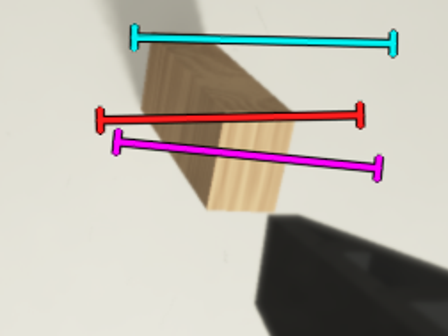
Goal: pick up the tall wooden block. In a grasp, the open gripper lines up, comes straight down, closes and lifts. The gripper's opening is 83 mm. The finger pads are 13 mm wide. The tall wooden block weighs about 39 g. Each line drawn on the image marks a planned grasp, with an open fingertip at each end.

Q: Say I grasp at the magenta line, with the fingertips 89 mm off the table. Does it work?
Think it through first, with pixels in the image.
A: Open fingertips: [117, 141] and [378, 168]
Way in: clear.
The fingers overlap it by 6 mm from their tips.
Width at the pads: 22 mm
Once gripped, the pads press on it head-on.
Weight: about 39 g
Center of mass: [205, 111], 1 mm horizontally from the middle of where it's gripped
The pads can hold that.
Answer: Yes.
